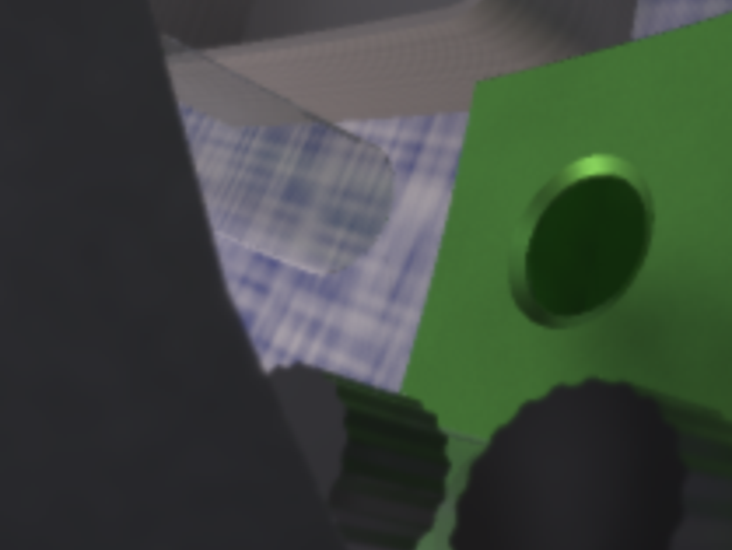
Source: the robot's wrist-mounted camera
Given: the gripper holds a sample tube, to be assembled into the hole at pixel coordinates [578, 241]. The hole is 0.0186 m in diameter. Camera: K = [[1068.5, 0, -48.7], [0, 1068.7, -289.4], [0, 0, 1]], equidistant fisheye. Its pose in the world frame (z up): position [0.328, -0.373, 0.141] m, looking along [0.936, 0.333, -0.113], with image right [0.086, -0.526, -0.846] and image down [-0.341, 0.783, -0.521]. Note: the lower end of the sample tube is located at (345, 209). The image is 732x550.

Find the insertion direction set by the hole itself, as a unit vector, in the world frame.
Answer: [0.00, 0.00, -1.00]

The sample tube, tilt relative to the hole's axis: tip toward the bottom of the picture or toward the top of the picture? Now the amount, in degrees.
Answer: 0°

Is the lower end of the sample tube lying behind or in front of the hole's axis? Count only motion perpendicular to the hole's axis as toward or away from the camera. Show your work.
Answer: Tip at (345, 209), hole at (578, 241)
Gap along the axis ≈ 28.5 mm
Pushed straight in, it lands at (496, 276)
Its miss has a component of 57.0 px away from the viewer
Scale that way ≈ 5.57 px/mm
Offset = 57.0 / 5.57 = 10.2 mm
So: behind

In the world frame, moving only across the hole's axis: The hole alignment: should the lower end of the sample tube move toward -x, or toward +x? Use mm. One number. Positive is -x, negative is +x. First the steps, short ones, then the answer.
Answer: Move toward the bottom of the picture ≈ -8.1 mm, along [-0.52, 0.85, 0.00]
Move away from the viewer ≈ -10.2 mm, along [0.85, 0.52, 0.00]
x: -8.1 × -0.52 + -10.2 × 0.85 = -4.5 mm
So: 4.5

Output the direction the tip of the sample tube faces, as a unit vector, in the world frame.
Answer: [0.06, 0.03, -1.00]

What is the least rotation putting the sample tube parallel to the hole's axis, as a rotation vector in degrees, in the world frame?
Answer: [-2, 3, 0]

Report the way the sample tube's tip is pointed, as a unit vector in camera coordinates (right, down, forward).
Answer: [0.83, 0.53, 0.18]
